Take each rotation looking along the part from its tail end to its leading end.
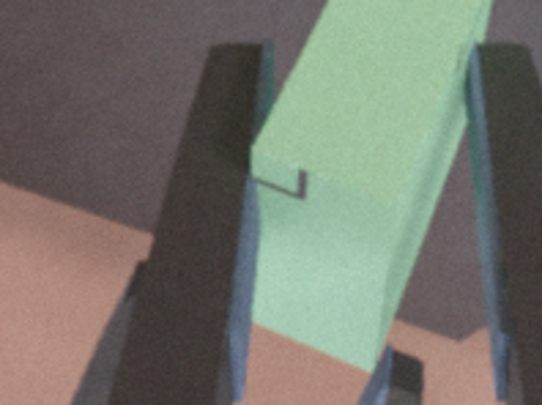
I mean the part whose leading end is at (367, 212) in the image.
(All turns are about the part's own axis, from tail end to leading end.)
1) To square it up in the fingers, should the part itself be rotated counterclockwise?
Yes

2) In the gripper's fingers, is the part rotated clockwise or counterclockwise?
Clockwise
